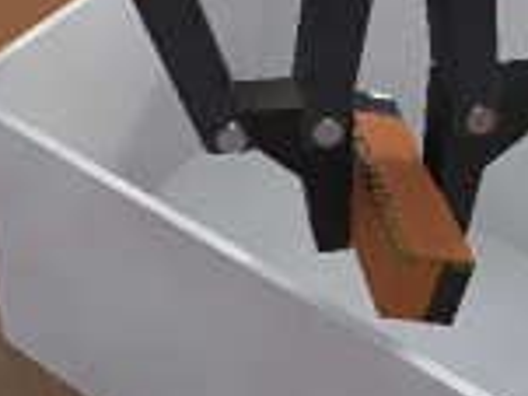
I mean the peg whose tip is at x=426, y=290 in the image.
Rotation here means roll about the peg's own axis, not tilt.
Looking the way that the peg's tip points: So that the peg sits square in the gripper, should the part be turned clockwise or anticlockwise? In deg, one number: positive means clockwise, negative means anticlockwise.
14

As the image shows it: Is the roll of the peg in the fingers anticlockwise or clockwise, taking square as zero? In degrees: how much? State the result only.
clockwise, 14 degrees

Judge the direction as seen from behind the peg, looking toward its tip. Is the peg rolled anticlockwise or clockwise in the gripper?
anticlockwise

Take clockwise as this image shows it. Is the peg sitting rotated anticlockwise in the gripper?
no
